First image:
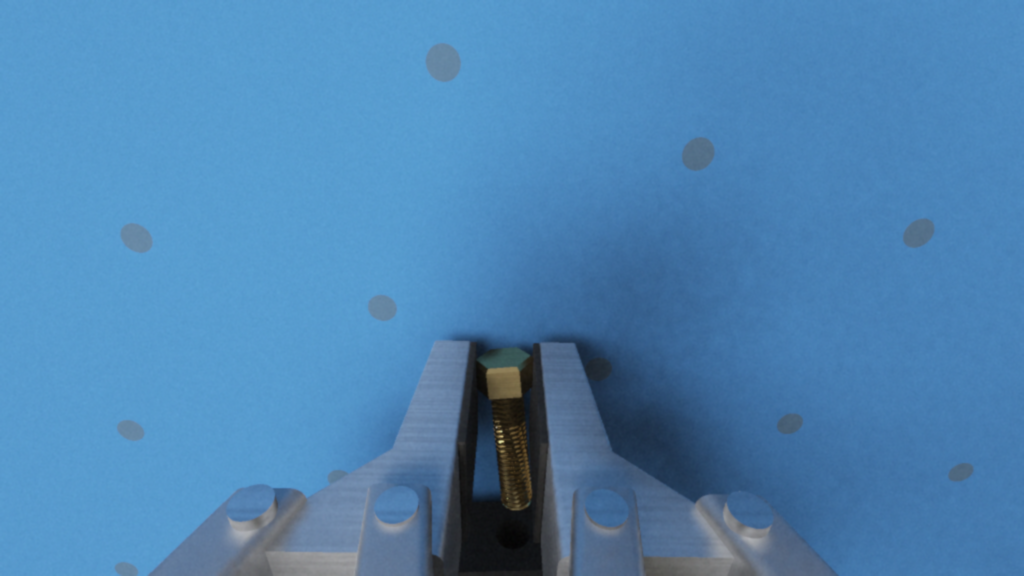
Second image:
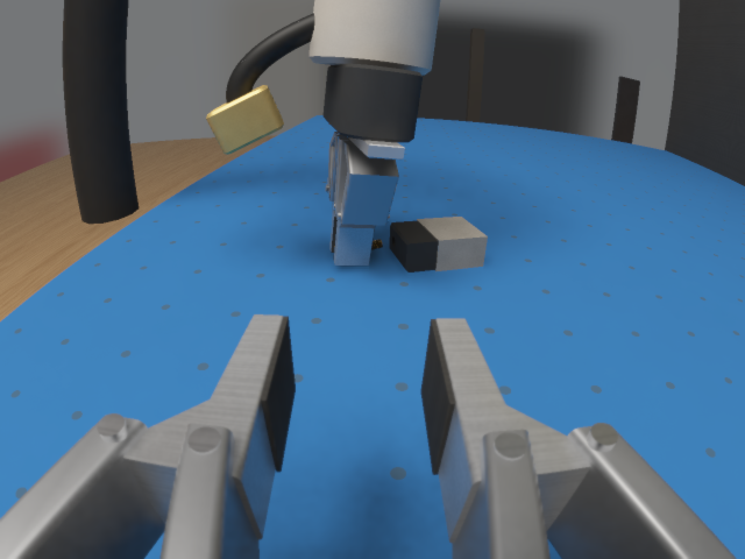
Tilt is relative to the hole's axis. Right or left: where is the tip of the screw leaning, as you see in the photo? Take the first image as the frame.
right
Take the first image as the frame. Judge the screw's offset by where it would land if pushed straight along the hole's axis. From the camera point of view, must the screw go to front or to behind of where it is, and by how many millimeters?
To front, 0.9 mm
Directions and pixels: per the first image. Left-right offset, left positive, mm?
-0.9 mm
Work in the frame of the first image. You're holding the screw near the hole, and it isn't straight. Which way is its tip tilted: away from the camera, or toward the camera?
toward
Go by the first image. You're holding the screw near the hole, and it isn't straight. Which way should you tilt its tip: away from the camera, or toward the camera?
away
